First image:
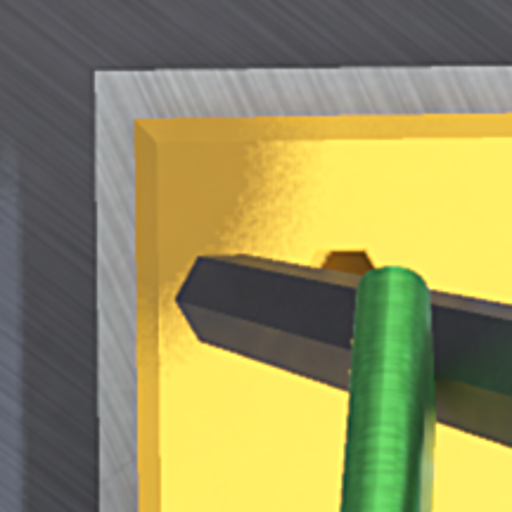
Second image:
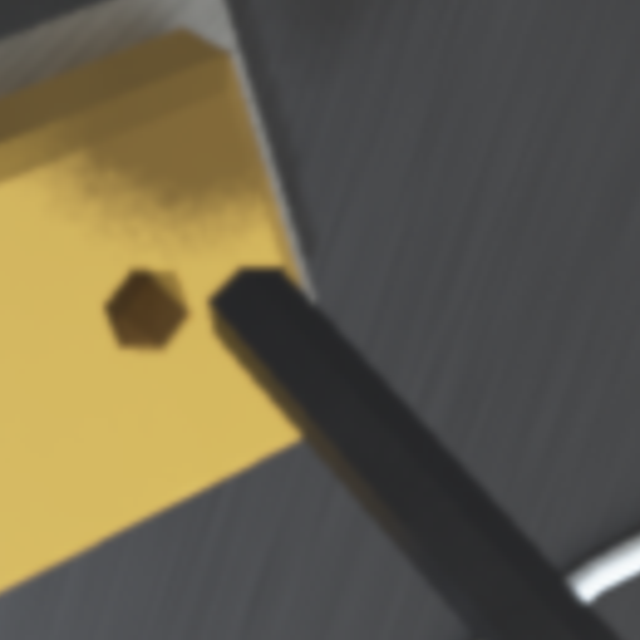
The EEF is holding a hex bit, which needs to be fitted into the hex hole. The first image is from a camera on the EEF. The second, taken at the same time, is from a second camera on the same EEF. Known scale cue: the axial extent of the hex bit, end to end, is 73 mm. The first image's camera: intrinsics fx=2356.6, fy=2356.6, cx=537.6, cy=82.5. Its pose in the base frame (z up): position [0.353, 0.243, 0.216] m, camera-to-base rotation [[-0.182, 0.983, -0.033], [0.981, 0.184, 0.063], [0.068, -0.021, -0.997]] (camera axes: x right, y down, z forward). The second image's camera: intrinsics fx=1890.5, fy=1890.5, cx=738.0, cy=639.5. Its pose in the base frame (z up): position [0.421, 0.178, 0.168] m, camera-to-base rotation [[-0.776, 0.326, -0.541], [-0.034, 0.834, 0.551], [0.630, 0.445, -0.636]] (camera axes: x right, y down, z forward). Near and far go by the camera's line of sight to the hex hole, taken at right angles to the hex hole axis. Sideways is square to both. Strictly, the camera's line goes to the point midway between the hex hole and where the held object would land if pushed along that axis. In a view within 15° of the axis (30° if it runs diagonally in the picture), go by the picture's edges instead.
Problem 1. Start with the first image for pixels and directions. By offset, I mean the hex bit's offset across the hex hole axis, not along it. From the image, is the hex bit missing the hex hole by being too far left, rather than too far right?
Yes

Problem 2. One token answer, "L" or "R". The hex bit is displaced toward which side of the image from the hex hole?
L

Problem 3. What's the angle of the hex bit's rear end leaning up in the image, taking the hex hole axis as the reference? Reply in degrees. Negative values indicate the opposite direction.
-0.1

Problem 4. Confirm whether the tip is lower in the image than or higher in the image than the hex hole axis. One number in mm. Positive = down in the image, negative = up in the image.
-1.0

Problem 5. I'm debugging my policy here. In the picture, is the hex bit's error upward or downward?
Upward
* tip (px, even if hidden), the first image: (220, 297)
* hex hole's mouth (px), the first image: (340, 291)
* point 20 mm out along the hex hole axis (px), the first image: (336, 310)
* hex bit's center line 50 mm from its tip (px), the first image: (467, 361)
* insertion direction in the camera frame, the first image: [-0.07, 0.02, 1.00]
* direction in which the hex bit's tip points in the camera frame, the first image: [-0.38, 0.02, 0.92]
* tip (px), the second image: (244, 297)
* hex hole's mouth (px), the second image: (149, 310)
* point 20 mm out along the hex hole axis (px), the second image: (263, 398)
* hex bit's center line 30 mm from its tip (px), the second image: (482, 564)
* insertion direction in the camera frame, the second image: [-0.63, -0.45, 0.64]
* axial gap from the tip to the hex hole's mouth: 19.9 mm
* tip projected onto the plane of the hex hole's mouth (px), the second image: (128, 214)
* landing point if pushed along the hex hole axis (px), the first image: (237, 280)
